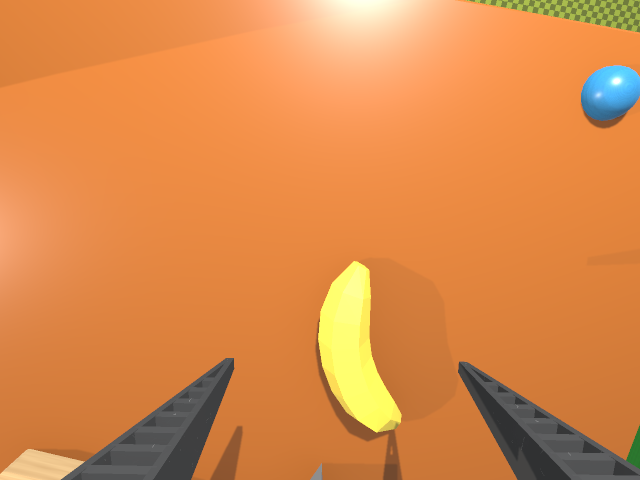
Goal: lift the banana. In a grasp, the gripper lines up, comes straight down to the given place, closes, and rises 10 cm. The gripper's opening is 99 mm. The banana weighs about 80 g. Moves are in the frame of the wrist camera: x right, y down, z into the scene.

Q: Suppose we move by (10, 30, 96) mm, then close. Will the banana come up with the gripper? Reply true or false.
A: true

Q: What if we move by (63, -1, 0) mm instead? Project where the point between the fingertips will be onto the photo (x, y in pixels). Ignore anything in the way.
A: (488, 362)

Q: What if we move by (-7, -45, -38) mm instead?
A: (333, 272)

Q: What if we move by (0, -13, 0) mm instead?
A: (345, 335)

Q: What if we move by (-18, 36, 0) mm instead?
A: (305, 447)

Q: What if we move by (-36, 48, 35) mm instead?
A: (274, 428)

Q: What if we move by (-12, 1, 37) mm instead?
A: (318, 342)

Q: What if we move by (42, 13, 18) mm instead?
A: (429, 377)
